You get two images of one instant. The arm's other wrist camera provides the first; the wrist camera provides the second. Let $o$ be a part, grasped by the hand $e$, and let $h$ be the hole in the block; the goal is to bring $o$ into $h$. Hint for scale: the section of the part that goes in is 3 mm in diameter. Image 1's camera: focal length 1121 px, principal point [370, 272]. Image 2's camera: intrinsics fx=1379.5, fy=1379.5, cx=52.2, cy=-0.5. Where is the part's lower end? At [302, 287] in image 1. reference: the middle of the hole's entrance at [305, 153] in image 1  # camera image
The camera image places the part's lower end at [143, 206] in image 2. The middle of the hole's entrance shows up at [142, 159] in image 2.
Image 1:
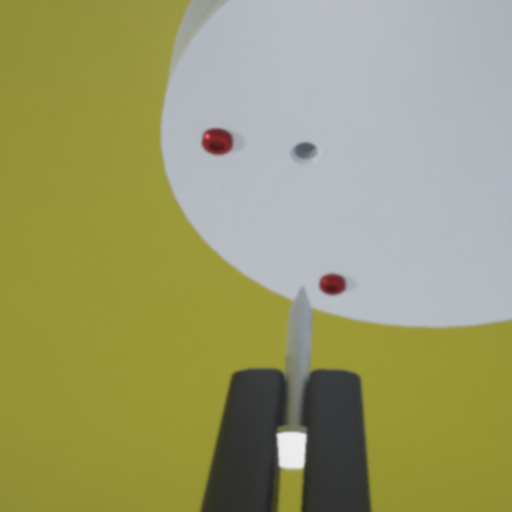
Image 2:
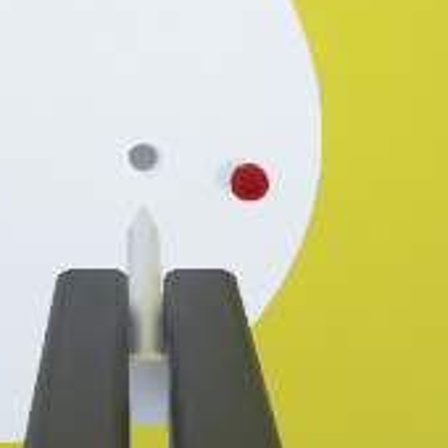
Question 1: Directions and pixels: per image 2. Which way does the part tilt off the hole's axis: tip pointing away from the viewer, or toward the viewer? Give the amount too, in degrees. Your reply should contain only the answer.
7.3 deg toward
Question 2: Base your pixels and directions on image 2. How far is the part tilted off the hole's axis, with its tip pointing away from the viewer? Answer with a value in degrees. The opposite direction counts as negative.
-7.3
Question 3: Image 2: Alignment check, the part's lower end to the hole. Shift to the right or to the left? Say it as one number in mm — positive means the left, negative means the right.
-0.1
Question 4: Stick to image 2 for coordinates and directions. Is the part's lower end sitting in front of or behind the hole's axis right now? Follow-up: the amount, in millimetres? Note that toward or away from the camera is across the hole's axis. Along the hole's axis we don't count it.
4.3 mm in front
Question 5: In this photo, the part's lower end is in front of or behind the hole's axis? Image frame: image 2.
In front
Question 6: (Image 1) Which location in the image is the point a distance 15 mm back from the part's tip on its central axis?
[297, 375]
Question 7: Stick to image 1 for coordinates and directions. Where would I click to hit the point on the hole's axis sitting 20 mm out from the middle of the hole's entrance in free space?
[300, 266]
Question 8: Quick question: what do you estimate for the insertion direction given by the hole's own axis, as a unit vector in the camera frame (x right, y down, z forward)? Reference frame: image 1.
[0.00, -0.78, 0.62]
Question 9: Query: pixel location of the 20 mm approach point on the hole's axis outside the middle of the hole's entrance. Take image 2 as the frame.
[144, 246]
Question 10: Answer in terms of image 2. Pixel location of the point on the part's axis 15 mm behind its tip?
[145, 304]
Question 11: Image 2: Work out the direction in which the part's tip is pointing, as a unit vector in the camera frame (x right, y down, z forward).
[0.04, -0.43, 0.90]
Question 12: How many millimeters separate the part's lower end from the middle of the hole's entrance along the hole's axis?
20.0 mm
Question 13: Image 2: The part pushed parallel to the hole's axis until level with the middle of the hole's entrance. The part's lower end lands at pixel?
[140, 124]
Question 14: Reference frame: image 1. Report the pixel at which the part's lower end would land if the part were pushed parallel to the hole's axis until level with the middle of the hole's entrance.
[307, 174]
